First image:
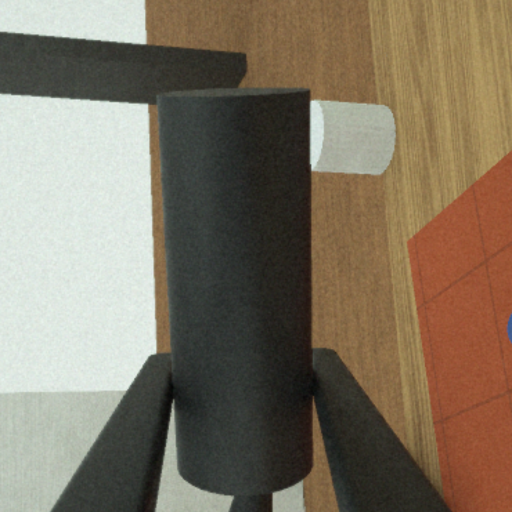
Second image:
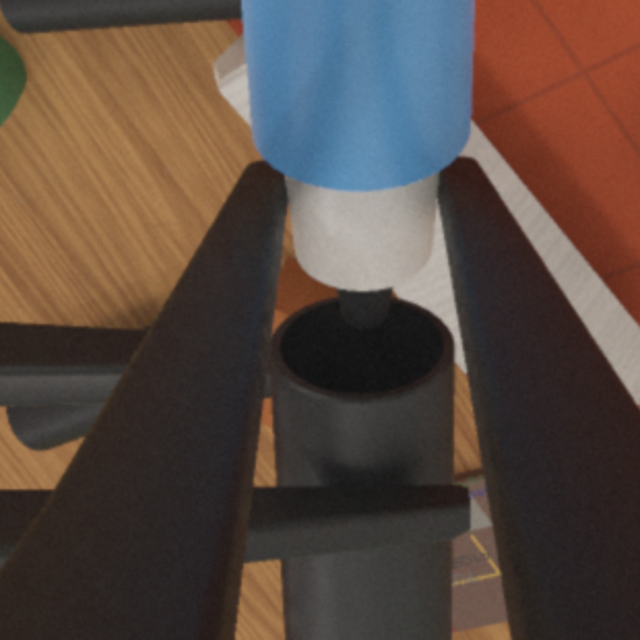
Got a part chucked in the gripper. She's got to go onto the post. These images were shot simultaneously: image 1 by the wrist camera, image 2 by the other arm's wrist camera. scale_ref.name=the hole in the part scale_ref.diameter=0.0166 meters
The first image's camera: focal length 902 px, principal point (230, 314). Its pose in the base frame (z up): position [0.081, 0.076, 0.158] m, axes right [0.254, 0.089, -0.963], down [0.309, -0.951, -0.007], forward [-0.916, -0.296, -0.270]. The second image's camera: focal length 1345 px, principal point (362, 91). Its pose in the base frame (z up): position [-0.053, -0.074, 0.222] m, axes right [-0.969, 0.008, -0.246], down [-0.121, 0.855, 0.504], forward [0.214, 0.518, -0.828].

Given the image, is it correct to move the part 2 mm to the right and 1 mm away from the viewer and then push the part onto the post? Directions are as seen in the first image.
No. Swing the part's rear end 9.2° to the right, pivoting on its leading end. Then make that move, and slide it straight on.
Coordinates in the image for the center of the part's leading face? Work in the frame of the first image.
(245, 464)
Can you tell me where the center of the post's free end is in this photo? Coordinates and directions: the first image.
(256, 479)
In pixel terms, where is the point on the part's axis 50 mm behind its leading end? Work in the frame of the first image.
(233, 98)
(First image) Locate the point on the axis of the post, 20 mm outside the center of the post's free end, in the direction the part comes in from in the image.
(276, 346)
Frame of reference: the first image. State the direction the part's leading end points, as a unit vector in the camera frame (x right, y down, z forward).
[0.03, 0.96, 0.29]
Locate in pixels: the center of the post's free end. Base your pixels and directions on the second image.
(365, 313)
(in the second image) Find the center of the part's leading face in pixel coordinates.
(361, 343)
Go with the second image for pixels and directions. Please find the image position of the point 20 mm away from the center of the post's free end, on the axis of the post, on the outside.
(368, 448)
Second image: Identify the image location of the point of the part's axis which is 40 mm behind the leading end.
(368, 637)
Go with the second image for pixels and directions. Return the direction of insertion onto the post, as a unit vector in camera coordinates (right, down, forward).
[-0.02, -0.83, -0.55]
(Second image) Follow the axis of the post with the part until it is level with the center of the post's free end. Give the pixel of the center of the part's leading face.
(361, 326)
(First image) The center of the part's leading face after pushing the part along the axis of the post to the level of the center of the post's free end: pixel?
(242, 479)
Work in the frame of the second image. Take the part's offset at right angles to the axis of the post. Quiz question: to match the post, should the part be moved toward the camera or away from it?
Away from it
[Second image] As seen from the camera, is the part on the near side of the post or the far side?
near
